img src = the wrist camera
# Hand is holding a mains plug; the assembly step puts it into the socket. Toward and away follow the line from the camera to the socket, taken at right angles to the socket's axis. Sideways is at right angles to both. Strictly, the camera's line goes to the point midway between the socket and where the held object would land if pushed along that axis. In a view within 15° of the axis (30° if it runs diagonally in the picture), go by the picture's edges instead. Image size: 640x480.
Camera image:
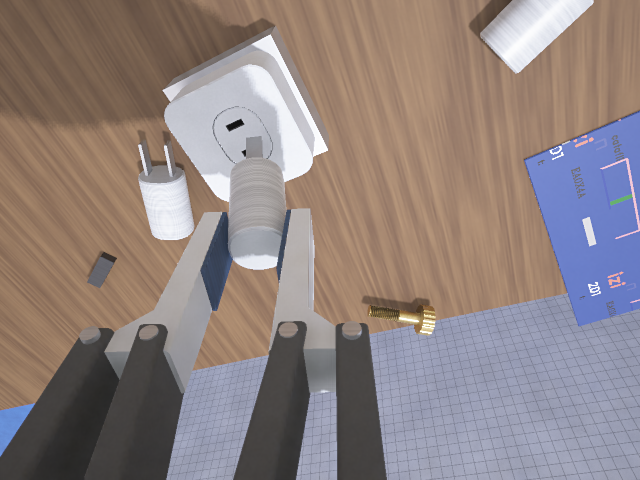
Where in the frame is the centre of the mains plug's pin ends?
[256, 149]
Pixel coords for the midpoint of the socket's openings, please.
[242, 138]
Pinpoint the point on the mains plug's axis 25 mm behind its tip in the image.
[257, 191]
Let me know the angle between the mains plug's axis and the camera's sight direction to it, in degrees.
39°
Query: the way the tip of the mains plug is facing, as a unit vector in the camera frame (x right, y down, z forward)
[-0.10, -0.77, 0.63]
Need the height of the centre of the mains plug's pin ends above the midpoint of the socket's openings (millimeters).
4 mm
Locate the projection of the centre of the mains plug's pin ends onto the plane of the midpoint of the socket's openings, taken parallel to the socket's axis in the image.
[258, 145]
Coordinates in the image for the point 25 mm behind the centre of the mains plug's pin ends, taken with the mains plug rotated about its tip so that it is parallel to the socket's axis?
[246, 179]
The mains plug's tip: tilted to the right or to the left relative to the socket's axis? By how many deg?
left, 13°
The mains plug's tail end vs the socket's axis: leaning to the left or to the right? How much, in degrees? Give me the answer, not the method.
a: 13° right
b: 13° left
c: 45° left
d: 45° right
a
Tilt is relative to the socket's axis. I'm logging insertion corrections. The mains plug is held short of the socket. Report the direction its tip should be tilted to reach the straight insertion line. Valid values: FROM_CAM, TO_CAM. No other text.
FROM_CAM
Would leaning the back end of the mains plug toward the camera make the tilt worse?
No
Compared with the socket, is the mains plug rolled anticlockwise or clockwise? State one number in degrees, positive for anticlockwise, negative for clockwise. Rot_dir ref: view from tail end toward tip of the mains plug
-21
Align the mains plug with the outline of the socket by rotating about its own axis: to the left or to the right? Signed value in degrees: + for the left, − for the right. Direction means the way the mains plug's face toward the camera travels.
+21
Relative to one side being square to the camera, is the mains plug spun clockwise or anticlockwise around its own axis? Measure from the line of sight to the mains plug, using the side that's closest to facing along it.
anticlockwise
